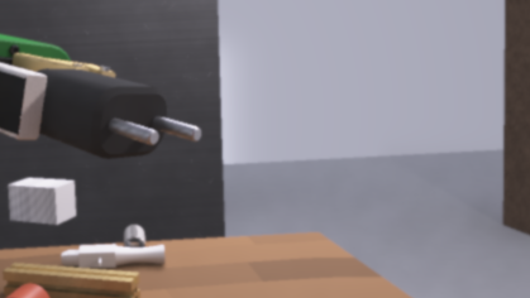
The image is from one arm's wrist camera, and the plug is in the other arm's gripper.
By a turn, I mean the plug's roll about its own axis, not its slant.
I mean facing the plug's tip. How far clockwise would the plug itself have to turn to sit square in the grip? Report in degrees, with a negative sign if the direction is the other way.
3
